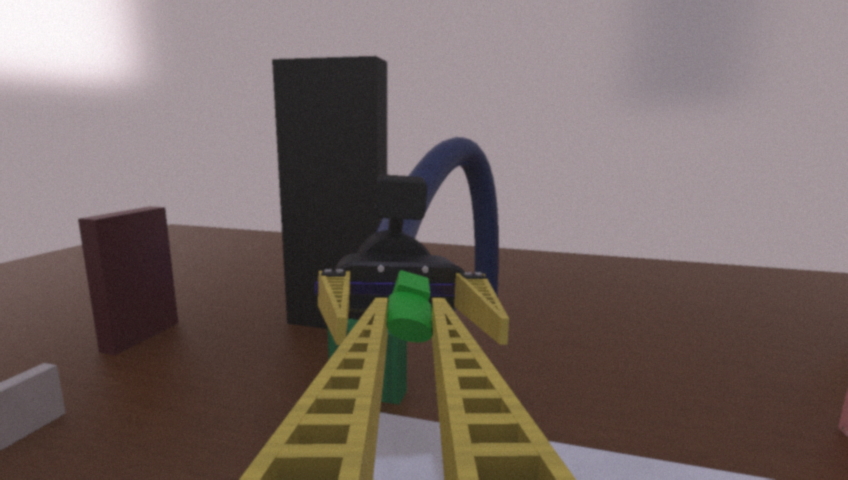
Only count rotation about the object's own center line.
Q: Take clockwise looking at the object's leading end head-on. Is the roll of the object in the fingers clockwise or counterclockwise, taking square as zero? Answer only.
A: counterclockwise

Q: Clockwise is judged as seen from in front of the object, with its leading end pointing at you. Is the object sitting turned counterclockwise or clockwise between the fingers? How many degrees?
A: 16 degrees counterclockwise

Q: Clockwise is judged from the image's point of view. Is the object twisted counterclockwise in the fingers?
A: no

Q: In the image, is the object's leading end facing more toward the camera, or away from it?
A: away
